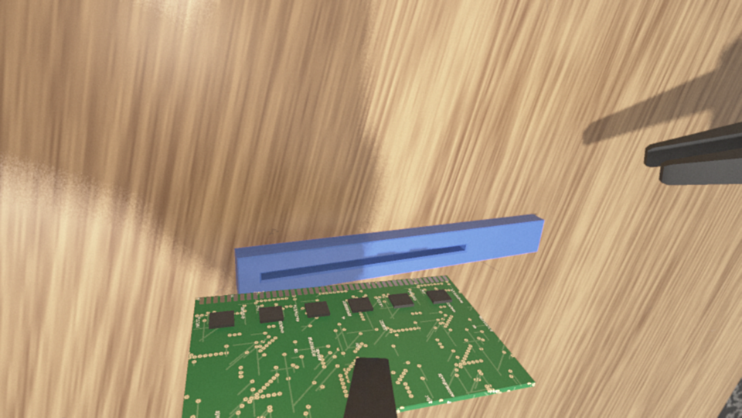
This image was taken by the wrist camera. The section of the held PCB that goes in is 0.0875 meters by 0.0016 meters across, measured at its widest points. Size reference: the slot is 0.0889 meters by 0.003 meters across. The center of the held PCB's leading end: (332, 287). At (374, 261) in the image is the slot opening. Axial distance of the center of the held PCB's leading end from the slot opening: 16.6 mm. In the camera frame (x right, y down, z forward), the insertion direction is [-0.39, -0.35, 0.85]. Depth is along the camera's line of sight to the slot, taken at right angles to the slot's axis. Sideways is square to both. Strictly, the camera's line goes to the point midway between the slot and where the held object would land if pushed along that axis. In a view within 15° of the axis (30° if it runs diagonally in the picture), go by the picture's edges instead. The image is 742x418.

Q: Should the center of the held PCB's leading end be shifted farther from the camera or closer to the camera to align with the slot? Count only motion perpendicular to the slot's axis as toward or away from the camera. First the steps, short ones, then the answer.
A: Leading end at (332, 287), slot at (374, 261)
Gap along the axis ≈ 16.6 mm
Pushed straight in, it lands at (318, 264)
Its miss has a component of 31.1 px closer to the camera
Scale that way ≈ 2.1 px/mm
Offset = 31.1 / 2.1 = 14.8 mm
Answer: Farther

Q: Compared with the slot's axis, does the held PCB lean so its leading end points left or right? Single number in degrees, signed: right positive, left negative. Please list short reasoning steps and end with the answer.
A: Leading end at (332, 287)
30 mm back along its center line: (354, 346)
If it were straight, that would be at (365, 341)
The difference has a component of 11.2 px left
At about 3.59 px/mm, that's 11.2 / 3.59 = 3.1 mm
Its rear end leans asin(3.1 / 30) = 6° that way, so its leading end points right
Answer: 6

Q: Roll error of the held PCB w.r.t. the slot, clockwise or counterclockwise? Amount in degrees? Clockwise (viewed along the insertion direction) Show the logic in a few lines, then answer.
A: Across its leading end, its midline runs from (202, 298) to (441, 277)
Matched to the slot, that would run from (202, 300) to (441, 275)
So it's rolled about 1° clockwise
Answer: 1° clockwise
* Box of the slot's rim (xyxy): [264, 245, 465, 281]
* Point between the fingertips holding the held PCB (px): (371, 372)
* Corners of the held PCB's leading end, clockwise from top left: (202, 296), (441, 275), (440, 278), (202, 300)
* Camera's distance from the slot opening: 17.2 cm
